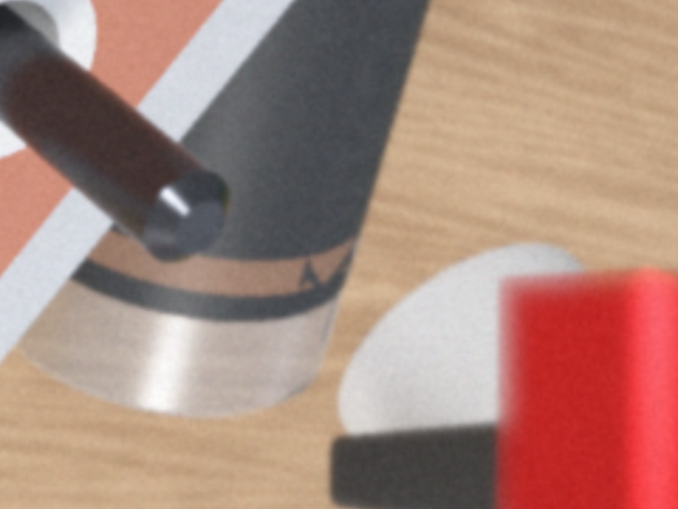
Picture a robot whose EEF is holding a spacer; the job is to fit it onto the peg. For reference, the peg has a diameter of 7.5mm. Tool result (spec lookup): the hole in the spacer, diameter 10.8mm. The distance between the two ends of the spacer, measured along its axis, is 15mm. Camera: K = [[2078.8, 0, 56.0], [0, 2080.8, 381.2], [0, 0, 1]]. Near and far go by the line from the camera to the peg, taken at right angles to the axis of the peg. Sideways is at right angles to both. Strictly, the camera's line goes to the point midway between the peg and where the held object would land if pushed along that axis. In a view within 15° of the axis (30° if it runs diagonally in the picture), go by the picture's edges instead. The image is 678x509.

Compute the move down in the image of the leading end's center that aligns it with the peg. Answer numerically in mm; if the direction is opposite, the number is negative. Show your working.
Leading end at [460, 345], peg at [200, 228]
Gap along the axis ≈ 24.0 mm
Pushed straight on, it lands at [236, 167]
Its miss has a component of 69.8 px up in the image
Scale that way ≈ 14.28 px/mm
Offset = 69.8 / 14.28 = 4.9 mm
Final answer: 4.9

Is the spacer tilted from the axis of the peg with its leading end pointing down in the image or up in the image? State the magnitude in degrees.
Up, 13°

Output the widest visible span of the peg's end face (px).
61 px

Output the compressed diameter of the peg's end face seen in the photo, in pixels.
40 px

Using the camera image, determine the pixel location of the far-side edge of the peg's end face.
[216, 240]

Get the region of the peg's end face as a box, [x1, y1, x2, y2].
[175, 201, 225, 255]

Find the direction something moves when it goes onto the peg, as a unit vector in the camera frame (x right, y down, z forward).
[-0.53, -0.53, 0.66]
